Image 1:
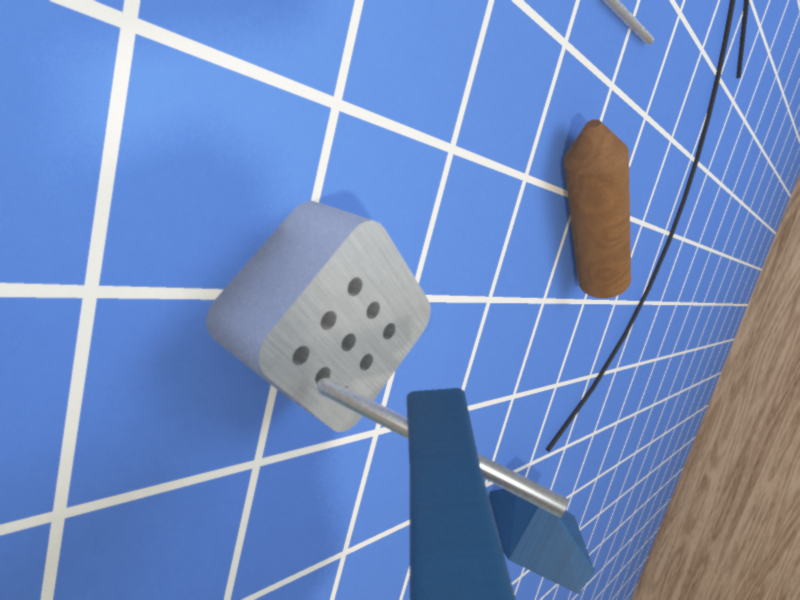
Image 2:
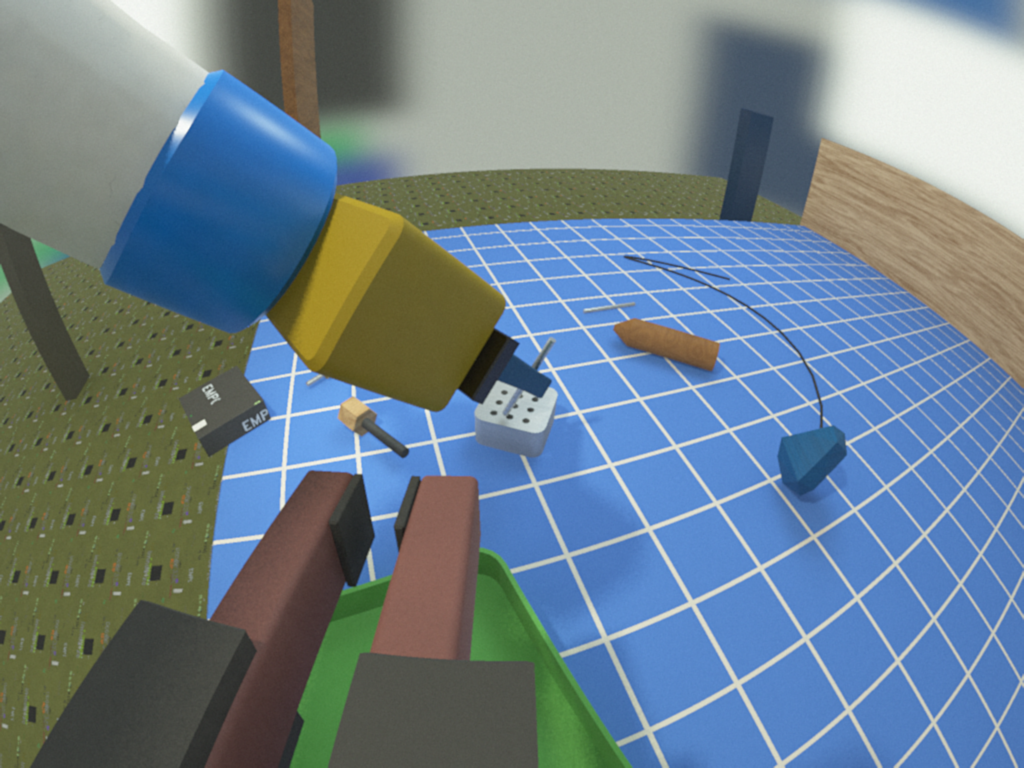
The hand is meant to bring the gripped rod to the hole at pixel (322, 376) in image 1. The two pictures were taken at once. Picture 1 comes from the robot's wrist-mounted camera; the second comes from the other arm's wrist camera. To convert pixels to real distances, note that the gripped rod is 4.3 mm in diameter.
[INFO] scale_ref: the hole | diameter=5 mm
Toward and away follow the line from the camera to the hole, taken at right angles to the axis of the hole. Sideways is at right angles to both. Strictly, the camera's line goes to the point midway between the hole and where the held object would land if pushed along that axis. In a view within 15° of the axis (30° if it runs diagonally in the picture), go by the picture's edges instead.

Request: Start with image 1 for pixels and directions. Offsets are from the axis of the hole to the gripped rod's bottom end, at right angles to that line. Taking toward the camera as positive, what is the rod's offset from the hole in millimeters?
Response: 3.2 mm

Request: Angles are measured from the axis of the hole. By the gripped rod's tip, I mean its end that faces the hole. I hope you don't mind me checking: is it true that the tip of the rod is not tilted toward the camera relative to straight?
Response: No
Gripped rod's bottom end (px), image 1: x=318, y=383
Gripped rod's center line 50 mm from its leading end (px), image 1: x=511, y=481
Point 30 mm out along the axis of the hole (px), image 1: x=411, y=432
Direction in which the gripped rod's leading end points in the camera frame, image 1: [-0.89, -0.40, 0.24]
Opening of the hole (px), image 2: x=509, y=416
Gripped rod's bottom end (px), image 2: x=504, y=414
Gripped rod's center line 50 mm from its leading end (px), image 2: x=542, y=355
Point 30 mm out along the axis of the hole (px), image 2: x=511, y=379
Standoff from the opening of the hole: 2.8 mm
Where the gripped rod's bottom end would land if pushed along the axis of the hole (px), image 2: x=504, y=418
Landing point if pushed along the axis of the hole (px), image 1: x=311, y=378
